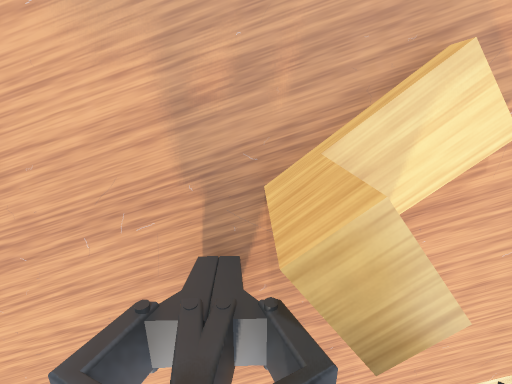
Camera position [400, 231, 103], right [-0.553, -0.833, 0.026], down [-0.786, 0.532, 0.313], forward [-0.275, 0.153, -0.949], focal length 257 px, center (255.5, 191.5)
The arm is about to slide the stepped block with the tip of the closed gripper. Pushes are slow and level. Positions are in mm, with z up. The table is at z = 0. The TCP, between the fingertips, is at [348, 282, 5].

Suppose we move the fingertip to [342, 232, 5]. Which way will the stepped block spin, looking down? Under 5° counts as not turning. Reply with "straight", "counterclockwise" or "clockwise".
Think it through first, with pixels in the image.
The push goes from [219, 275] to [322, 228].
In the image, it goes mostly right.
The center of mass is at [363, 202]. Projected to the push's height, it's at [345, 187].
The push's line passes below the center of mass.
Pushing right, below the center of mass, turns it counterclockwise.
Answer: counterclockwise

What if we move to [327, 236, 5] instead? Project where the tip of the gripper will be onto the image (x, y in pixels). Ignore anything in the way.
[332, 258]

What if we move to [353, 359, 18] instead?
[67, 369]
